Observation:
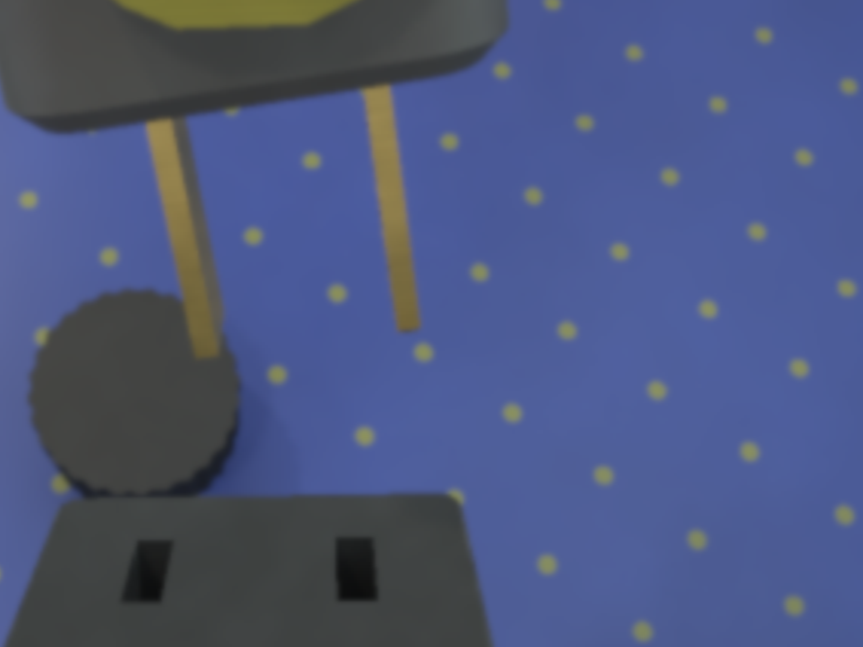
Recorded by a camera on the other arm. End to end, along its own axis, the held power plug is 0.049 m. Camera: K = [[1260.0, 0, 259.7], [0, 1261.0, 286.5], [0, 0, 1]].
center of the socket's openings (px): (251, 568)
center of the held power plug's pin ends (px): (308, 326)
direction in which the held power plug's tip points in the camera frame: [0.17, 0.90, 0.40]
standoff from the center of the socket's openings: 12.3 mm
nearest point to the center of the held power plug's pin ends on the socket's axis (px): (242, 383)

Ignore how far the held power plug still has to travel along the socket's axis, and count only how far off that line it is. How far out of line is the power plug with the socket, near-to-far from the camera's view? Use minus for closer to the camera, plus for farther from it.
+8.9 mm

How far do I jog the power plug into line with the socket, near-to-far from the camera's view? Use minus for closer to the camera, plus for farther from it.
-8.9 mm

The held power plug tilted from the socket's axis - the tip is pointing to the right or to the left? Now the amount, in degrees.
7° right

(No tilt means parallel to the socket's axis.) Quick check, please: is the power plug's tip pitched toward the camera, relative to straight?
No

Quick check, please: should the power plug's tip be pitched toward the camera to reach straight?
Yes
